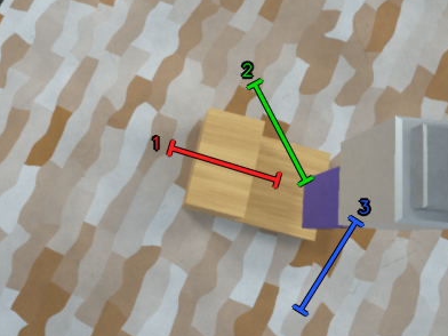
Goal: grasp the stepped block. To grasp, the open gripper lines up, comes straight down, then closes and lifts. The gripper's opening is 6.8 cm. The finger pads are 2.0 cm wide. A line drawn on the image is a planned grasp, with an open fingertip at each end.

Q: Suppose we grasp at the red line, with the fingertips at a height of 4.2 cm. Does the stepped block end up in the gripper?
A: Yes
